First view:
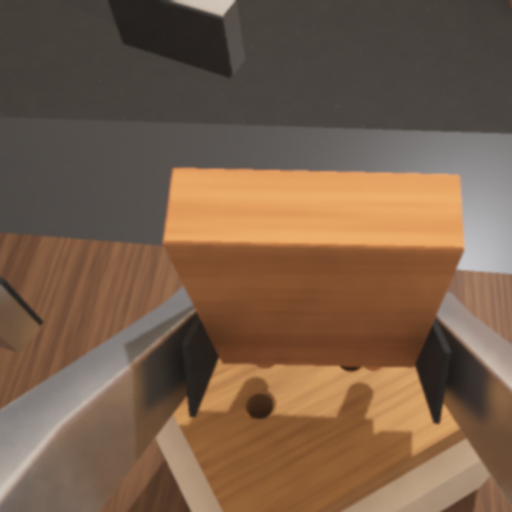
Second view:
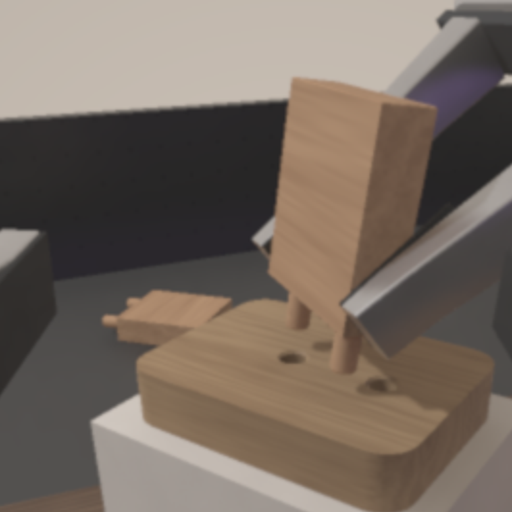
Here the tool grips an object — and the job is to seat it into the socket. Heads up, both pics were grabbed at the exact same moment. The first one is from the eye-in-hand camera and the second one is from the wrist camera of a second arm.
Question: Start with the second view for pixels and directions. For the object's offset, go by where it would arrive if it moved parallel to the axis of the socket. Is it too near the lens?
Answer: No
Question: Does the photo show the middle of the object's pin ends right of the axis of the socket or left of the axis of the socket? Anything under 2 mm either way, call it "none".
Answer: left
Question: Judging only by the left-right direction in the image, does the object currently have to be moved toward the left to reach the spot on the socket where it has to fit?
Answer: No
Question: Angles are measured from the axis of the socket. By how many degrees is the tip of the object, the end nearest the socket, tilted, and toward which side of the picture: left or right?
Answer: 8° to the left
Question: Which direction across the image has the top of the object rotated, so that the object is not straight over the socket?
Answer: Right
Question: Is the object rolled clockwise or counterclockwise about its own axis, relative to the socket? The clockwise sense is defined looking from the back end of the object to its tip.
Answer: clockwise
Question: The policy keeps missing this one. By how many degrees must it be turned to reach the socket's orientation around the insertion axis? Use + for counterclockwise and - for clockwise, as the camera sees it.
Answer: 32°
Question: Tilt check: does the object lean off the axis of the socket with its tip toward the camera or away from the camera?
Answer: toward
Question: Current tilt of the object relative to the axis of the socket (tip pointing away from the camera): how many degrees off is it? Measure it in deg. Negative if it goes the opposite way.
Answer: -2
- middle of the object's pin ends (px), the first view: (319, 358)
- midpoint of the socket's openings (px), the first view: (306, 381)
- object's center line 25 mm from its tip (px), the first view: (318, 322)
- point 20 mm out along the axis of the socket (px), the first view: (306, 347)
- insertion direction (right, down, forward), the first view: [-0.04, 0.45, 0.89]
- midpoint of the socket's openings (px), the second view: (336, 369)
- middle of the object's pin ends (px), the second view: (318, 346)
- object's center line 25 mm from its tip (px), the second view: (331, 266)
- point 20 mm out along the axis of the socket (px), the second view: (337, 307)
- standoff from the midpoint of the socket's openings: 6.9 mm
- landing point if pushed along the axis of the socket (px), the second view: (318, 367)
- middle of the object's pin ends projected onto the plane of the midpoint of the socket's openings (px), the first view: (319, 369)
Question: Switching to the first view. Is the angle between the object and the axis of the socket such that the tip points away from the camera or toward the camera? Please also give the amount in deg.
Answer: 8 degrees away
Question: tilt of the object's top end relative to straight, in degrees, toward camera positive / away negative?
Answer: +8°
